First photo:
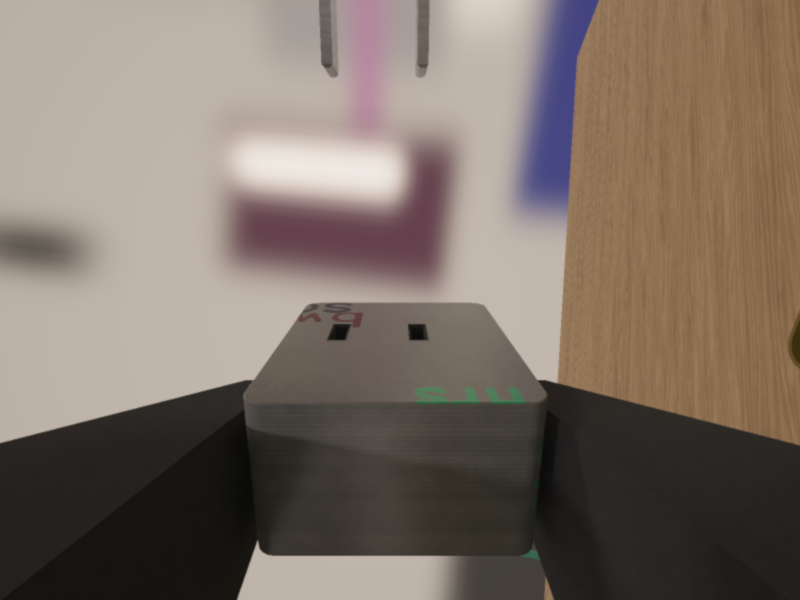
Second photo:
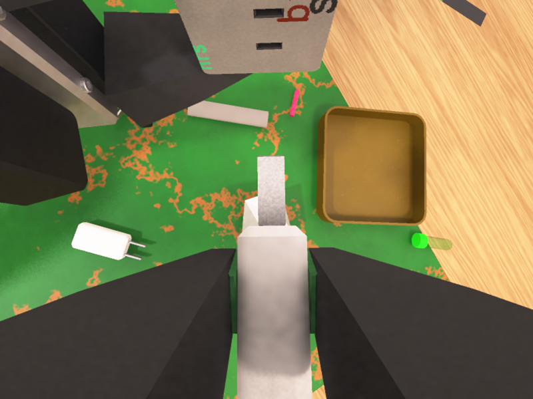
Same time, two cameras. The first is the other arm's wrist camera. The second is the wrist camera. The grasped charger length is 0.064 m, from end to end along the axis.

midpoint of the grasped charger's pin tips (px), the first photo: (376, 72)
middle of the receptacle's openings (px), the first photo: (378, 331)
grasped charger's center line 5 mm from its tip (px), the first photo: (375, 32)
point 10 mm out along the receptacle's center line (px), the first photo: (378, 271)
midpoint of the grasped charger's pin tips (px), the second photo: (270, 163)
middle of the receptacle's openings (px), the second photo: (268, 31)
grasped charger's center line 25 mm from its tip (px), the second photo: (272, 260)
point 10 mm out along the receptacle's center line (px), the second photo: (269, 63)
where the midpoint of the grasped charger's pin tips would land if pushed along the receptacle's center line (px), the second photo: (268, 31)
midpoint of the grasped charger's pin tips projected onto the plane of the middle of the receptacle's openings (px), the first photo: (378, 331)
